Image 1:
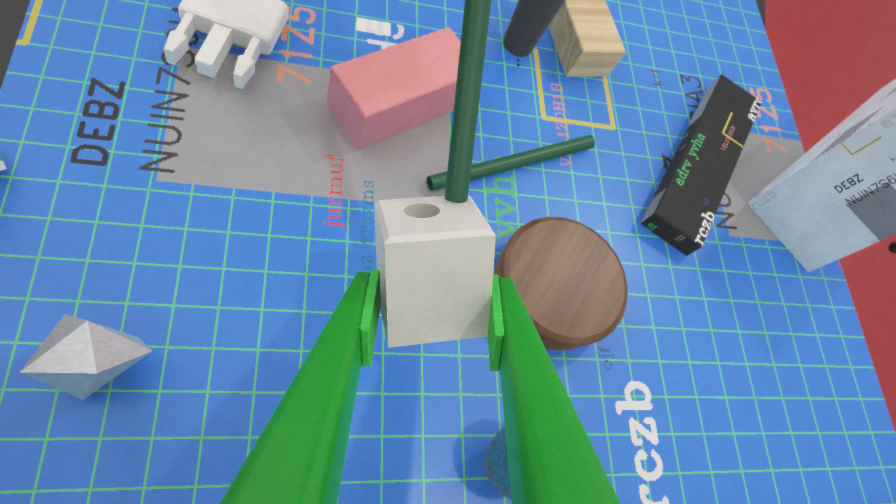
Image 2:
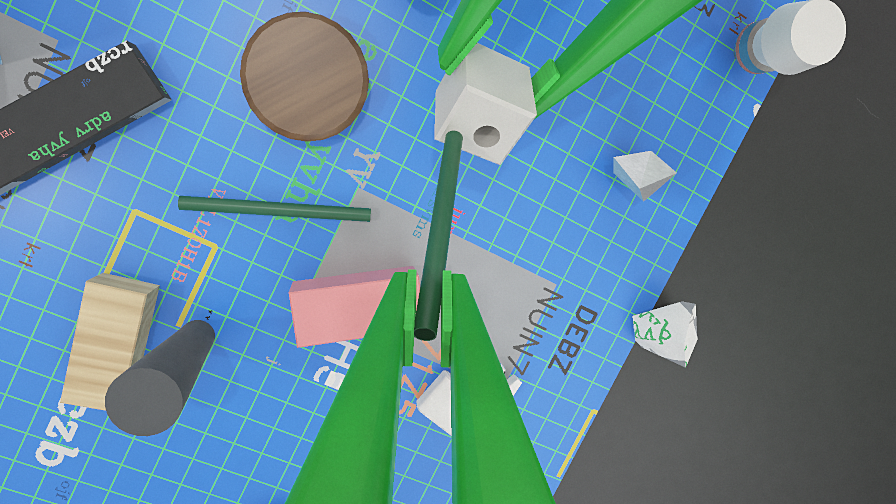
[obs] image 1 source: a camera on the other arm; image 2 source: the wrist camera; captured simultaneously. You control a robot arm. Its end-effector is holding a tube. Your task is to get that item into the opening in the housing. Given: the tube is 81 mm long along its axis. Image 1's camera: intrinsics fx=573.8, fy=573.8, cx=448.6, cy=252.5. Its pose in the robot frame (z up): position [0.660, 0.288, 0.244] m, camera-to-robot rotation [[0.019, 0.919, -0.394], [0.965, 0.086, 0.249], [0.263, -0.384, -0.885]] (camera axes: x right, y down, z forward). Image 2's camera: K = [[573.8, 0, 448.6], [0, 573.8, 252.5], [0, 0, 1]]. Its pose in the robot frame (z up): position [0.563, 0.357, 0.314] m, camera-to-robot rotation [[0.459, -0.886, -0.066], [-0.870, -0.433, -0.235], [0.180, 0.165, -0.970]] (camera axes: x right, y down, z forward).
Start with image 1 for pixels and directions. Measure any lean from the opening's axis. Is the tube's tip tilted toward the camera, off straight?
Yes.
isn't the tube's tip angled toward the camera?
yes
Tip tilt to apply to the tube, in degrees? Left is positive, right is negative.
-5°
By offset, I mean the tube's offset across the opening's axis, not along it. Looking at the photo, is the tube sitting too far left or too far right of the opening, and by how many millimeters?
Too far right, 9 mm
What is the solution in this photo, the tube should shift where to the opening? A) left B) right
A
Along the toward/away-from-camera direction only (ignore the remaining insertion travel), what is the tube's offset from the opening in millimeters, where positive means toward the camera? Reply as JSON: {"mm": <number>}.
{"mm": -7}
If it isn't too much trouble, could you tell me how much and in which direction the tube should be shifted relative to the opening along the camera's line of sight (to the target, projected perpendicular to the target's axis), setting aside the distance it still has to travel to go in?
7 mm toward the camera
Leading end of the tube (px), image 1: (455, 198)
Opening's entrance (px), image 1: (421, 210)
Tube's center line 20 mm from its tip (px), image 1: (464, 124)
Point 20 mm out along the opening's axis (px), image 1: (421, 133)
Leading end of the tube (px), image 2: (454, 137)
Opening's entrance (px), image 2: (486, 136)
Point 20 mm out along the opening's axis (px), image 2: (489, 175)
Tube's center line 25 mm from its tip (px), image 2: (446, 186)
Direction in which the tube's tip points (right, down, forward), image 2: [0.10, -0.75, 0.66]
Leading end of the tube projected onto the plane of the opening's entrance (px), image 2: (454, 137)
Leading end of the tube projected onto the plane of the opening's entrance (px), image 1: (455, 200)
